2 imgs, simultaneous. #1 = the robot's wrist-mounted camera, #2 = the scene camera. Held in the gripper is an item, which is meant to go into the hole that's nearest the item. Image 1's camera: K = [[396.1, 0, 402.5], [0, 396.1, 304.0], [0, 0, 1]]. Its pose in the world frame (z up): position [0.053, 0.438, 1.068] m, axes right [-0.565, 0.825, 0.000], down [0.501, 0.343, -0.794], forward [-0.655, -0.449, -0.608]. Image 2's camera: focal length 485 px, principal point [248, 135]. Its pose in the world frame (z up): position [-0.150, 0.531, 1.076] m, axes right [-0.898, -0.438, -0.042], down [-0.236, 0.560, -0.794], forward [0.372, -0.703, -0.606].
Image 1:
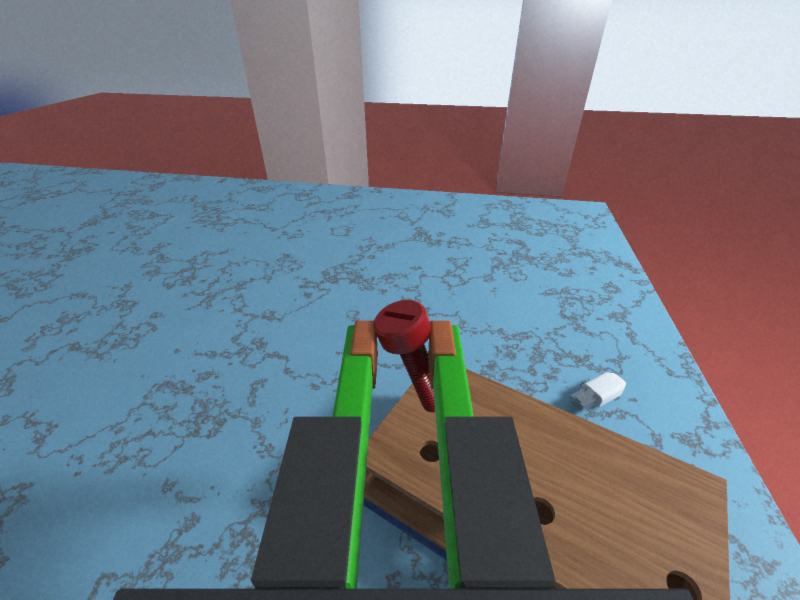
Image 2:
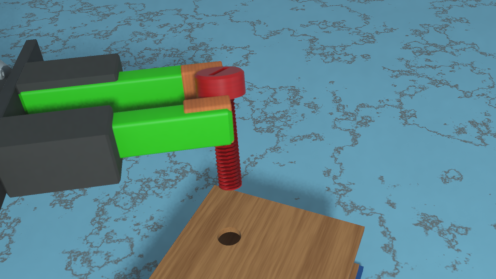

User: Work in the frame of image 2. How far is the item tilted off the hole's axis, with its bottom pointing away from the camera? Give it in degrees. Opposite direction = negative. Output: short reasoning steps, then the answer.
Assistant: Bottom at [230, 185]
50 mm back along its center line: [220, 87]
If it were straight, that would be at [223, 101]
The difference has a component of 17.9 px away from the camera
At about 1.2 px/mm, that's 17.9 / 1.2 = 14.9 mm
Its top leans asin(14.9 / 50) = 17° that way, so its bottom points towards the camera
Answer: -17
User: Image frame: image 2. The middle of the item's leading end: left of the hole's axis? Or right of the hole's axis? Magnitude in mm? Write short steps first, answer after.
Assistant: Bottom at [230, 185], hole at [229, 236]
Gap along the axis ≈ 36.6 mm
Pushed straight in, it lands at [234, 235]
Its miss has a component of 5.7 px right
Scale that way ≈ 1.85 px/mm
Offset = 5.7 / 1.85 = 3.1 mm
Answer: 3.1 mm right
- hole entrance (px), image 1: [431, 451]
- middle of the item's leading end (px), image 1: [434, 403]
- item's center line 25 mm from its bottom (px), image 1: [420, 369]
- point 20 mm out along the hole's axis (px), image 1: [433, 428]
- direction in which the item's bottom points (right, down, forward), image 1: [0.30, 0.76, 0.58]
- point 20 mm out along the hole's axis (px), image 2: [226, 210]
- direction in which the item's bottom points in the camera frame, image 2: [0.08, 0.94, 0.34]
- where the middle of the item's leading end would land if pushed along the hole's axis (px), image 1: [430, 446]
